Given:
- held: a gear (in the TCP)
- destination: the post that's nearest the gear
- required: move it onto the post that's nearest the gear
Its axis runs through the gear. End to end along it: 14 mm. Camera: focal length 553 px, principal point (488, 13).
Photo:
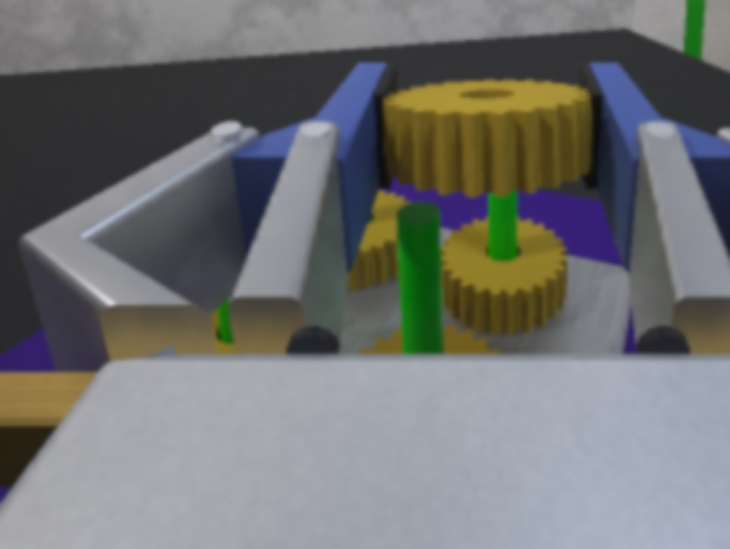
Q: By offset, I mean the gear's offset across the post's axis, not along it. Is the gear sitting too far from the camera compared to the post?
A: No

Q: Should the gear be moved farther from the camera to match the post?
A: Yes

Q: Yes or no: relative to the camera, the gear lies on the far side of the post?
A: No

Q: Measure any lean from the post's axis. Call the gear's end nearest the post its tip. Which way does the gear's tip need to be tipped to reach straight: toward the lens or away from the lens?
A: Away from the lens, by 10.4°.

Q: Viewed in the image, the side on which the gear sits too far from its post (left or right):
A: Right

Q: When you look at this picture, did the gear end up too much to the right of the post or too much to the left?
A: right

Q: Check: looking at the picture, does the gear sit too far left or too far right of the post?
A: Too far right
